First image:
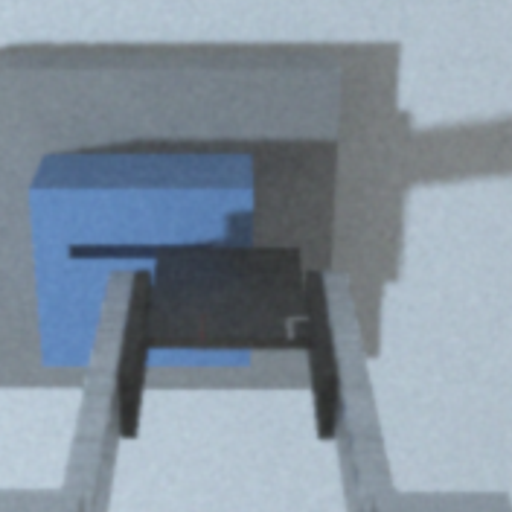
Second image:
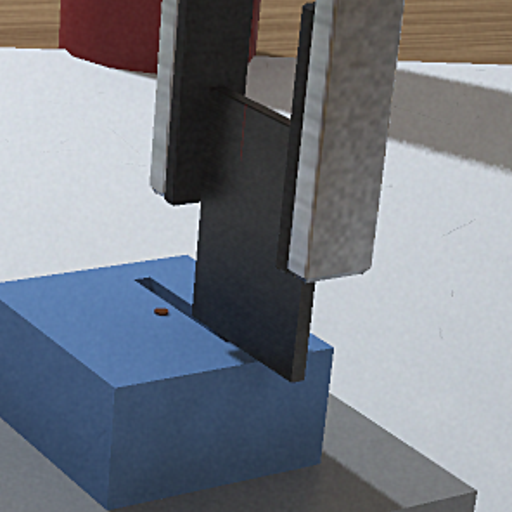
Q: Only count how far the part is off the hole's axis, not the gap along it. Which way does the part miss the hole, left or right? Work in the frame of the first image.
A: right
